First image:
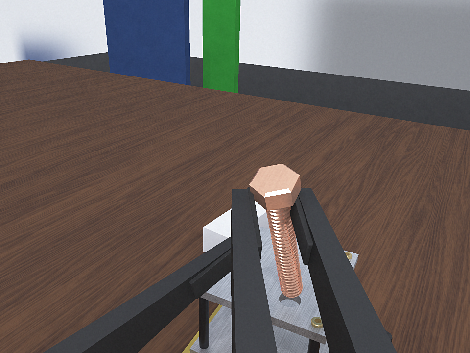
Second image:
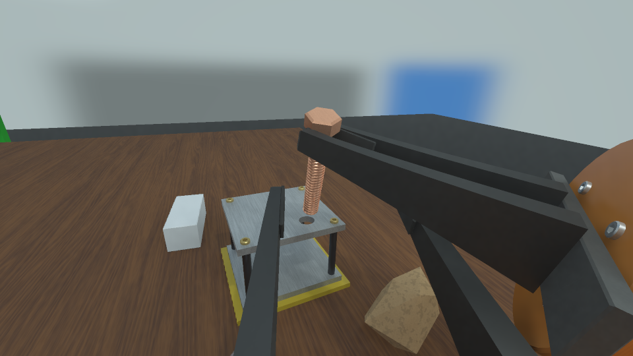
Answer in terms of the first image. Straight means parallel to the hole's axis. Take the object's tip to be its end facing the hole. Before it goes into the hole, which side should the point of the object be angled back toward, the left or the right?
It should be angled back toward the left.
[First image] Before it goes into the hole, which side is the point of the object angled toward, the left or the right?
It's angled toward the right.
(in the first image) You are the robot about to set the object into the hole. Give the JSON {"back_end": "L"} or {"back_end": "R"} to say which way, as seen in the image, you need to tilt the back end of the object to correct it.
{"back_end": "R"}
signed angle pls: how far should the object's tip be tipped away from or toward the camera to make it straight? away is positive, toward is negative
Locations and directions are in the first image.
-18°
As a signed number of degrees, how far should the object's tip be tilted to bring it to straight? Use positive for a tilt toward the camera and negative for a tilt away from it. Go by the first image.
+18°
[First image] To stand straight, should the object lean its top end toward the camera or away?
away
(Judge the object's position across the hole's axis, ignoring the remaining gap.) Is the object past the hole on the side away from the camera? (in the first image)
No
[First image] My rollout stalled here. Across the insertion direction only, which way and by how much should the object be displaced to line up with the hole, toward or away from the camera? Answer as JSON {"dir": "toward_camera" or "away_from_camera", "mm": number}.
{"dir": "away_from_camera", "mm": 3}
